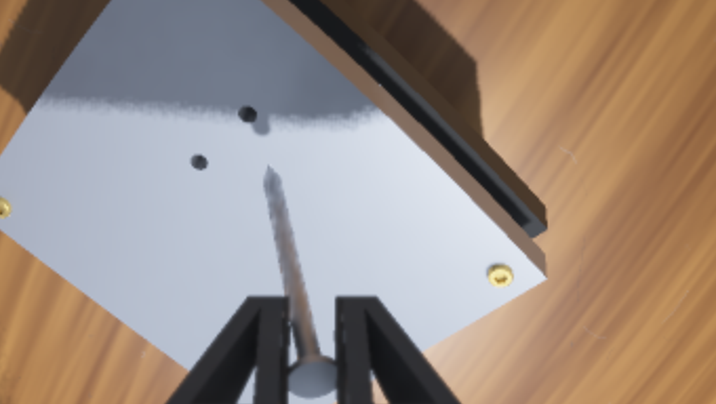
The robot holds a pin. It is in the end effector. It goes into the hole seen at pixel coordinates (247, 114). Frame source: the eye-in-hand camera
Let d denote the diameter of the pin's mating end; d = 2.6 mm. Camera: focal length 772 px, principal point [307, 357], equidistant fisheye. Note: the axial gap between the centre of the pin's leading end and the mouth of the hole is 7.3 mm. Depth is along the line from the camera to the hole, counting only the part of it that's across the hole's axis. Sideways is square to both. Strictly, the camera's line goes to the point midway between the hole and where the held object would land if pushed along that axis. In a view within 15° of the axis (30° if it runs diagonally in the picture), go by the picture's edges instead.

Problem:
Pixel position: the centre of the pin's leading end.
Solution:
[268, 166]
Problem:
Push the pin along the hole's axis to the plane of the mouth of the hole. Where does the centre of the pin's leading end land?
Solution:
[279, 141]
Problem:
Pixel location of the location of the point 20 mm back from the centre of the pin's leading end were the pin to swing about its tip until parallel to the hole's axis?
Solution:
[232, 248]
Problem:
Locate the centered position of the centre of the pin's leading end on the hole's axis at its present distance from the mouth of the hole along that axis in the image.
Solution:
[234, 137]
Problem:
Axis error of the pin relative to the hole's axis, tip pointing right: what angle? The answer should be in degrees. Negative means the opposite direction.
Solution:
-18
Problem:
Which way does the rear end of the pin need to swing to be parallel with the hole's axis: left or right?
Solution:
left
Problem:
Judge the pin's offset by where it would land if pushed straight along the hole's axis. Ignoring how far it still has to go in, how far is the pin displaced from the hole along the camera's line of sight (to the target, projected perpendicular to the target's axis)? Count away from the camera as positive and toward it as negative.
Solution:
+1.9 mm
